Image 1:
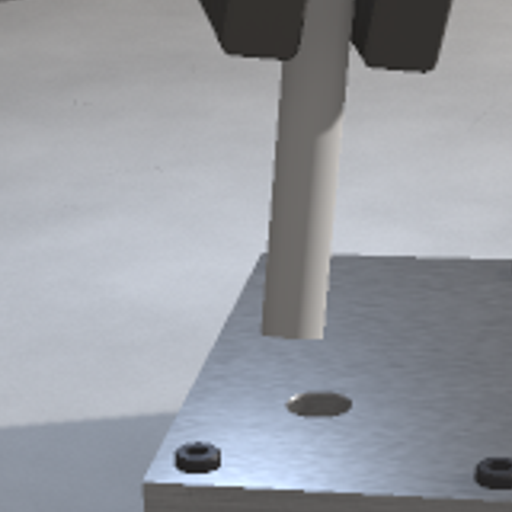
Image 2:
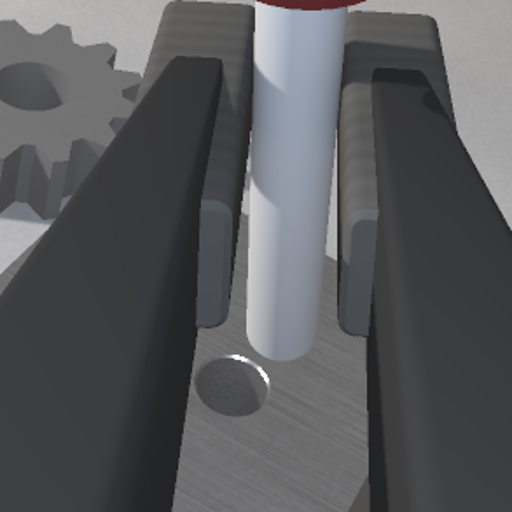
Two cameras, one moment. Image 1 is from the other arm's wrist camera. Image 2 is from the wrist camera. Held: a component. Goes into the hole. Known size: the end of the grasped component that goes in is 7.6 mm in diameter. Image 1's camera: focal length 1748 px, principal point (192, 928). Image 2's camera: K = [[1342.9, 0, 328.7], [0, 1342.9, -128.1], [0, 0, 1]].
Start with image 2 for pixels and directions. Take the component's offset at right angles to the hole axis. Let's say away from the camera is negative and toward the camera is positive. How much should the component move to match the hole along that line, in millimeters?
+0.8 mm

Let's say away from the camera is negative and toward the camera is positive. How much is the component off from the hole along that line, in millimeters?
-0.8 mm

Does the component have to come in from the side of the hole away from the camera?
Yes

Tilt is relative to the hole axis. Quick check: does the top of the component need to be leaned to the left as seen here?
No.

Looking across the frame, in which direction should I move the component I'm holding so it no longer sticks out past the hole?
To the left.

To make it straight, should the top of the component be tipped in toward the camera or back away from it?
It should be tipped 15 degrees back away from the camera.

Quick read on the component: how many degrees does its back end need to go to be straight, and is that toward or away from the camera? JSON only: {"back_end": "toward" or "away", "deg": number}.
{"back_end": "away", "deg": 15}

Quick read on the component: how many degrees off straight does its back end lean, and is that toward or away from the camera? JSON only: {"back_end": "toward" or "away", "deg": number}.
{"back_end": "toward", "deg": 15}
